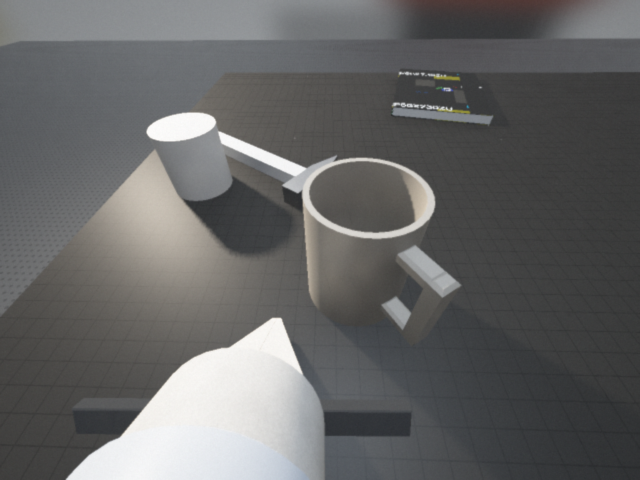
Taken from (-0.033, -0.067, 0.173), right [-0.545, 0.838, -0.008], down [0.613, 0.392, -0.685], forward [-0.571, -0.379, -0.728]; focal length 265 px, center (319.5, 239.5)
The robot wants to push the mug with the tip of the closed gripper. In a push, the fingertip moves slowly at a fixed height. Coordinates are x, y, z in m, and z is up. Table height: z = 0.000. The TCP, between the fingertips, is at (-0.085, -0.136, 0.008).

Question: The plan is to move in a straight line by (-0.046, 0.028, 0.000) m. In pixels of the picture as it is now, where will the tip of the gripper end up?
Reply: (347, 291)

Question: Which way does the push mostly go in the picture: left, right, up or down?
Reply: right

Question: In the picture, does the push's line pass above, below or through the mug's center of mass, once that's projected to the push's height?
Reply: Through it

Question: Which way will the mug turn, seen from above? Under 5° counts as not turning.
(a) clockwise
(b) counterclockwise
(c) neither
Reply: c

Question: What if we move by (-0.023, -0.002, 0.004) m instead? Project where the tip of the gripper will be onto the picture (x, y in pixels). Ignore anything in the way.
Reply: (295, 292)

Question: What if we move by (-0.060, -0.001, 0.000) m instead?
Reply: (324, 262)

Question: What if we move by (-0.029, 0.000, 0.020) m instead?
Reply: (300, 274)
